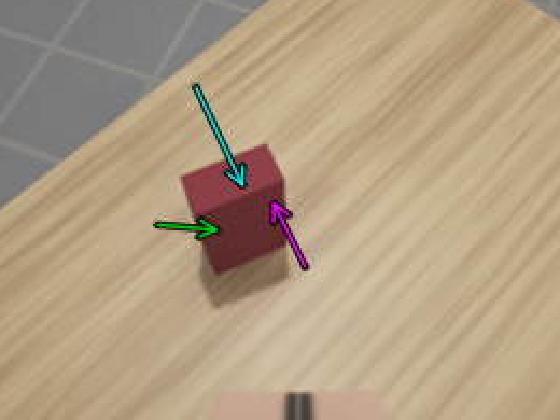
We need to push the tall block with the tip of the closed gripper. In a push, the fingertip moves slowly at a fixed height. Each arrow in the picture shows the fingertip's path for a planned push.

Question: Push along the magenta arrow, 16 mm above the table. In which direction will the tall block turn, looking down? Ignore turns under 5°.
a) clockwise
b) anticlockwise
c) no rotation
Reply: b

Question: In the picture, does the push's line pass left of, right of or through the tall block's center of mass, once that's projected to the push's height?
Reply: Right of it

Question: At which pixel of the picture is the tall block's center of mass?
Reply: (238, 214)

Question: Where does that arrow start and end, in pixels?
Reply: From (305, 267) to (273, 203)
